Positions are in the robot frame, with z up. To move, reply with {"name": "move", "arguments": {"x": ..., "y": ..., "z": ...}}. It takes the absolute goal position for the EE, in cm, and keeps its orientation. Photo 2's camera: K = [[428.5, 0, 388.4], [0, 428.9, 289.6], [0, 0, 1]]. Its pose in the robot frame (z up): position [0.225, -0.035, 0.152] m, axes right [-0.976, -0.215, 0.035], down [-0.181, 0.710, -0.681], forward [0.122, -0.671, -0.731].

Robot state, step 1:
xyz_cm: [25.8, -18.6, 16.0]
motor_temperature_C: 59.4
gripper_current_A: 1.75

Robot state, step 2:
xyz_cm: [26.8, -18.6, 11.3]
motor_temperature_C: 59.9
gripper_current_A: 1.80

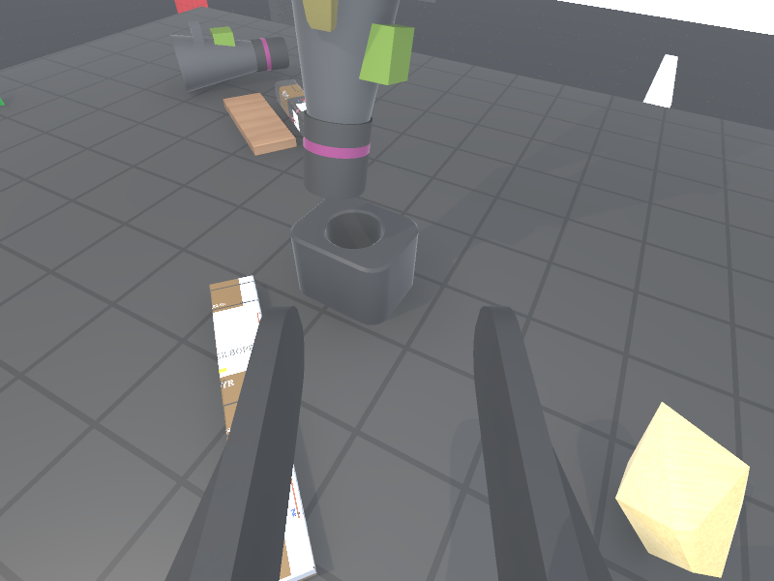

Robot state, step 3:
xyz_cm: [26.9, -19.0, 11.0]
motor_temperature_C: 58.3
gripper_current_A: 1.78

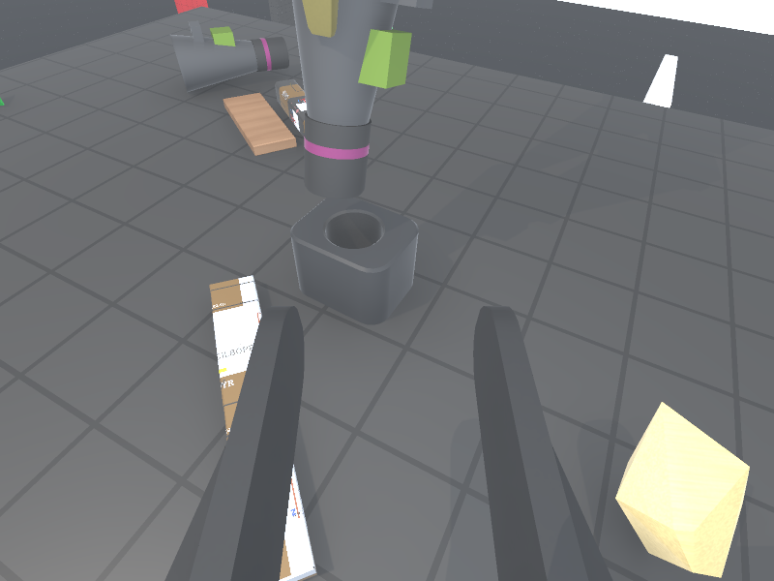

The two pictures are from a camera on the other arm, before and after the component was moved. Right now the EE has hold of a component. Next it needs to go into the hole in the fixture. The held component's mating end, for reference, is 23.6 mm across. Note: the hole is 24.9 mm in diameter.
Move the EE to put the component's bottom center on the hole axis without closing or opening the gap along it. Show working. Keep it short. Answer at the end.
Now at [26.9, -19.0, 11.0]
Move by [-0.6, -0.3, 0.0]
x: 26.9 - 0.6 = 26.3
y: -19.0 - 0.3 = -19.3
z: 11.0 + 0.0 = 11.0
Final answer: {"name": "move", "arguments": {"x": 26.3, "y": -19.3, "z": 11.0}}
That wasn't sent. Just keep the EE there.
{"name": "move", "arguments": {"x": 26.9, "y": -19.0, "z": 11.0}}
